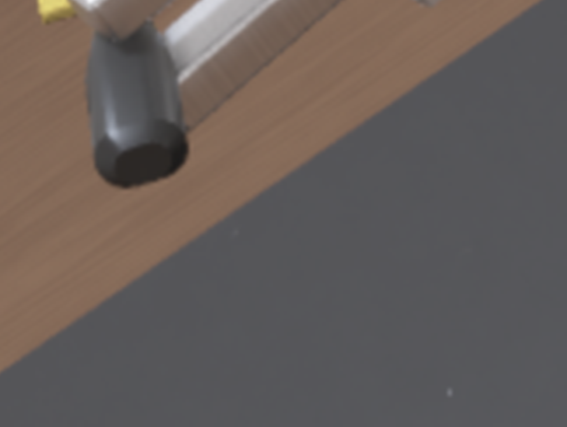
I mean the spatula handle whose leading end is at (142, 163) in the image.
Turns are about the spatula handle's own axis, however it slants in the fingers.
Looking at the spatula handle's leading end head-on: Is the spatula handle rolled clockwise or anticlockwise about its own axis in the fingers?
Clockwise
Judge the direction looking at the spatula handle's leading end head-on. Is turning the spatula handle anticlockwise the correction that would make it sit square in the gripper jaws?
Yes
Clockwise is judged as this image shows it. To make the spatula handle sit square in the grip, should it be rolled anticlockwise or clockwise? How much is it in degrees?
17 degrees anticlockwise
